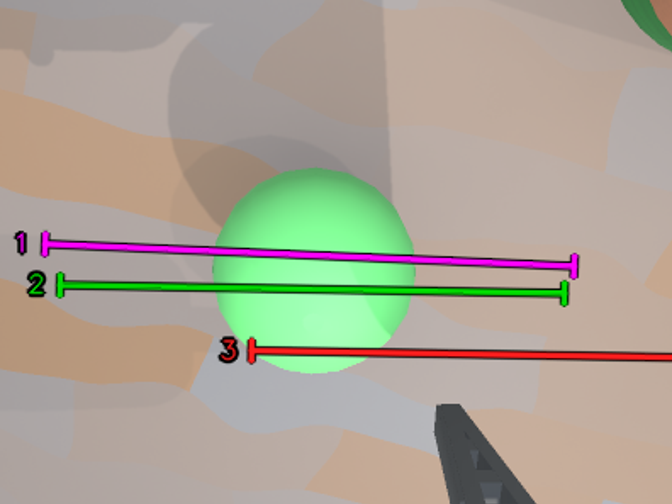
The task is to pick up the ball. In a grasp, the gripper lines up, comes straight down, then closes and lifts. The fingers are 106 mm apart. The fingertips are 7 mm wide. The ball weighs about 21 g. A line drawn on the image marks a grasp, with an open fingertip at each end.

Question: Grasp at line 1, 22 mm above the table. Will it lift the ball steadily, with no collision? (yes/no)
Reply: yes
